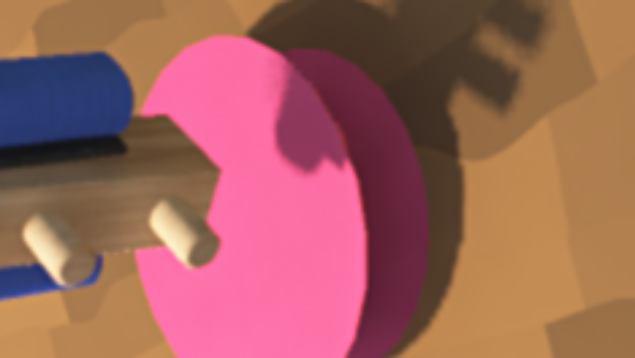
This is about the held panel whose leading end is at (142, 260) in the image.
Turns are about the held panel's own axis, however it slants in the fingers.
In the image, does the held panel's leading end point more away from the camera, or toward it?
toward

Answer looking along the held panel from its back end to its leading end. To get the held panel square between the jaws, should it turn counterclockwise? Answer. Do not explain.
no
